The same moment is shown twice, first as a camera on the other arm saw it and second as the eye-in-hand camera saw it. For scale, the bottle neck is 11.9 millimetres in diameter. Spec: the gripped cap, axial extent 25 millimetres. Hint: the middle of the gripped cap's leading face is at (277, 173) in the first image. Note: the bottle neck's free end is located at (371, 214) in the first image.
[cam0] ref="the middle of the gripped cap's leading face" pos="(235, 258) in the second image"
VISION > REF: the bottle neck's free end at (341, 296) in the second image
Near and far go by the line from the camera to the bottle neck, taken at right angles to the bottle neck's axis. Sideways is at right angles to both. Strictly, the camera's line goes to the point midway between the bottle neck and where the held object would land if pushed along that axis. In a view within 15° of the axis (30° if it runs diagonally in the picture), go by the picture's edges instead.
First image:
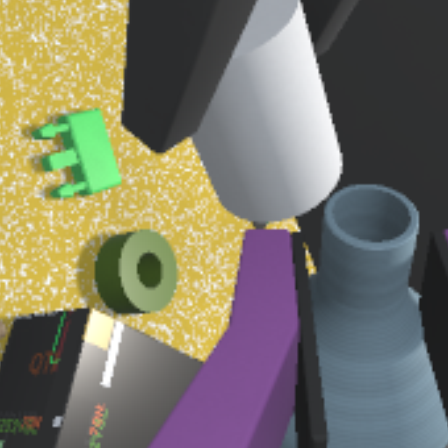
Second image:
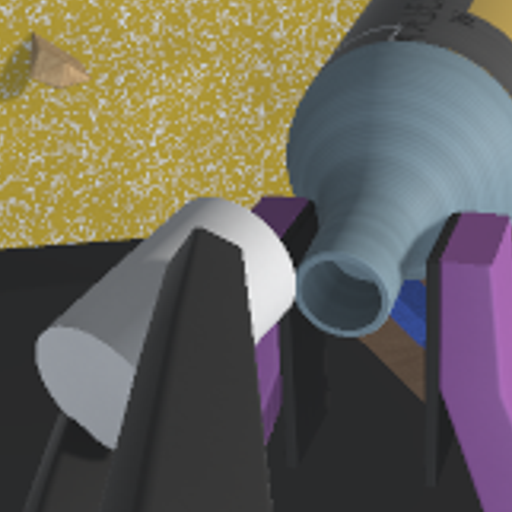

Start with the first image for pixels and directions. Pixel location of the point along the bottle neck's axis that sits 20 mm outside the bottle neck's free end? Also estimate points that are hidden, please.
(389, 80)

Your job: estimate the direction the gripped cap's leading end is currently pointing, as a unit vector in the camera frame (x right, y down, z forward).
[0.28, 0.69, 0.67]

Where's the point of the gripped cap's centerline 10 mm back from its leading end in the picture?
(257, 117)

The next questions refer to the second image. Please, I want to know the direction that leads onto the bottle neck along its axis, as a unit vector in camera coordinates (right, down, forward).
[0.33, -0.62, 0.71]

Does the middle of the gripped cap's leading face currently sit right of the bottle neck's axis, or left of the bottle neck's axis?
left

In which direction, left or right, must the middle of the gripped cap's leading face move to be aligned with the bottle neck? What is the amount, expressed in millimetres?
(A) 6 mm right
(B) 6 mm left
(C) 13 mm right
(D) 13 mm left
C

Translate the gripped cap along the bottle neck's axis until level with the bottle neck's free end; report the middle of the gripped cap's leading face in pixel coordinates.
(242, 247)

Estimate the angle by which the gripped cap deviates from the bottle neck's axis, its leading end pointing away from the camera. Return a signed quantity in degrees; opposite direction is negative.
-12

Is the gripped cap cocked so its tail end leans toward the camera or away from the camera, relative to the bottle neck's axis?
away

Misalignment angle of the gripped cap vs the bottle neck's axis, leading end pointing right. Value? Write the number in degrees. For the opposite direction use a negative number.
+11

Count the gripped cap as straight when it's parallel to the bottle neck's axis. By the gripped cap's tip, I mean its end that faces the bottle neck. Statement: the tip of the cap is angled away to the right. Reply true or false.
true

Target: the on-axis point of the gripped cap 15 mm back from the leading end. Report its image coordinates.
(156, 335)

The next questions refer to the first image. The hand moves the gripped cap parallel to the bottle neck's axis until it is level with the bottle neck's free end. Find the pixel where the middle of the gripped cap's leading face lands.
(277, 186)

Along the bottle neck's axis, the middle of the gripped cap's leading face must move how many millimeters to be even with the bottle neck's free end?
2 mm

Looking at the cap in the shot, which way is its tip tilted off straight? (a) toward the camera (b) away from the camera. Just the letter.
b

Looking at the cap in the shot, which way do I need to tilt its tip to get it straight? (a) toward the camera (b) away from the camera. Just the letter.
a

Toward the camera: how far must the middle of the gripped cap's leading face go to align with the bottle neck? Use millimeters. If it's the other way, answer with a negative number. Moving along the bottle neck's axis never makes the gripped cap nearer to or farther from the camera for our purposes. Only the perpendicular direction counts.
+4
